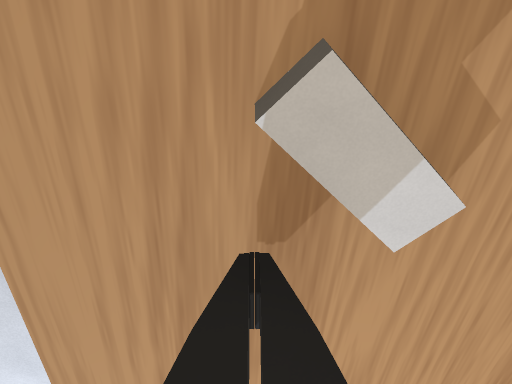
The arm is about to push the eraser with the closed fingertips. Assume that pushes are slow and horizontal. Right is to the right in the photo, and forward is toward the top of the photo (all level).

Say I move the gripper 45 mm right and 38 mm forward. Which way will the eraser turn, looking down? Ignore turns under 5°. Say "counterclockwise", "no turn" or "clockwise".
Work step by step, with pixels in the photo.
The push goes from (254, 269) to (421, 167).
In the photo, it goes mostly right.
The center of mass is at (362, 156).
The push's line passes below the center of mass.
Pushing right, below the center of mass, turns it counterclockwise.
Answer: counterclockwise
